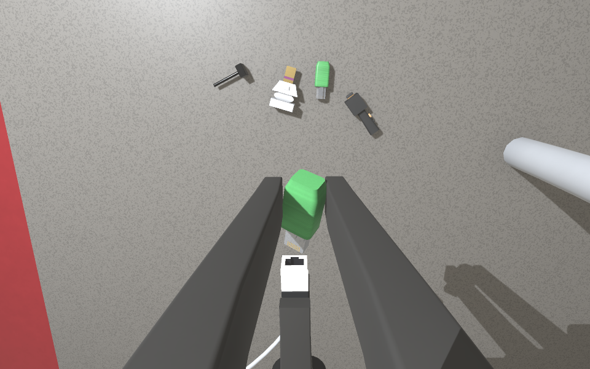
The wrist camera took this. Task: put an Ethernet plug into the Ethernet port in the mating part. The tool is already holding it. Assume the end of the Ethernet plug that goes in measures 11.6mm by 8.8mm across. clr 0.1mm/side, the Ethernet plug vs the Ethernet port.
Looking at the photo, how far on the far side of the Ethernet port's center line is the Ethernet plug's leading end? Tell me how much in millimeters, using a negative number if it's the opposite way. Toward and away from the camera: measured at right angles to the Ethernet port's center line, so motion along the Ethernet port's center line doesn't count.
-21.1
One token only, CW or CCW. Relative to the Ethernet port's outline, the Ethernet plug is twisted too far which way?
CW
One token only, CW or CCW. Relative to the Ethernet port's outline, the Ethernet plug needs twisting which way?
CCW
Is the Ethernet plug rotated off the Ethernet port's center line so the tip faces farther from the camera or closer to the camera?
farther
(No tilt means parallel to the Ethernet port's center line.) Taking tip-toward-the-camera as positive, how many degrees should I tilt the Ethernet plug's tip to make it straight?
19 degrees
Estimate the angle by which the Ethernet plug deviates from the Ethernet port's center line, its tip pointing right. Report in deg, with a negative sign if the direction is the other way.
-8
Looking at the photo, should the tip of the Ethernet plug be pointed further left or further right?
It should be pointed further right.
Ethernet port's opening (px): (294, 262)
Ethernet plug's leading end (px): (296, 245)
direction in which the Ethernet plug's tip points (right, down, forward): [-0.12, 0.77, 0.62]
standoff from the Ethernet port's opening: 25.0 mm
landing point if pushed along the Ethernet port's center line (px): (296, 283)
